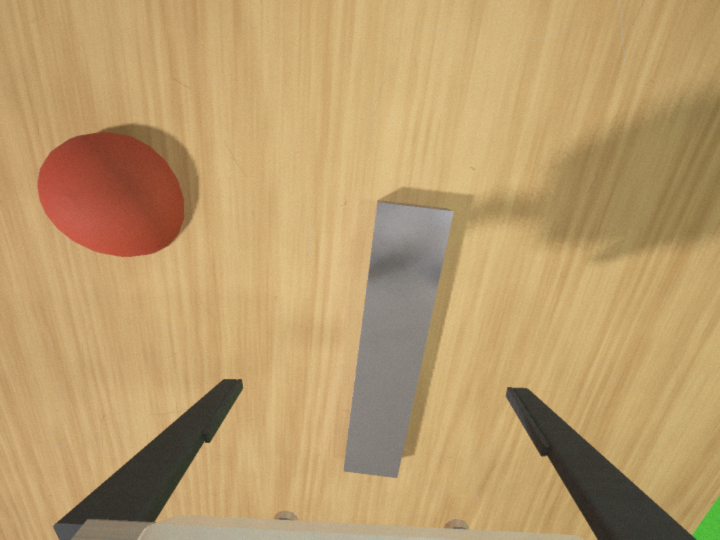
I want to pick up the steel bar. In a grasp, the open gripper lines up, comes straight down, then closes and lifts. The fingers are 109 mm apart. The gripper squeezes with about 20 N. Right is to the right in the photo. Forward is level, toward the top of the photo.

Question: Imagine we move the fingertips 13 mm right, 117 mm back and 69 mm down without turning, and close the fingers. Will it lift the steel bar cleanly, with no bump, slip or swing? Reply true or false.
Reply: false

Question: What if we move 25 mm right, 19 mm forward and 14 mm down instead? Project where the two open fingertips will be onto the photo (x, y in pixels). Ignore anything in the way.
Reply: (307, 328) and (559, 333)

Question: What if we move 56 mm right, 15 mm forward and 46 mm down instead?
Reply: (375, 306) and (580, 309)

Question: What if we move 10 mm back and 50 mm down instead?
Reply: (280, 340) and (466, 344)

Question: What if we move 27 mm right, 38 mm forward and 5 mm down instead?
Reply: (303, 296) and (588, 300)

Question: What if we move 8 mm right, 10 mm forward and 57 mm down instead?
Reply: (295, 304) and (480, 307)

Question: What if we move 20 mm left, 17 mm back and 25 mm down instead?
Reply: (231, 375) and (440, 381)

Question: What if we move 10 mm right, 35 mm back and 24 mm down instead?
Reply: (288, 406) and (495, 413)
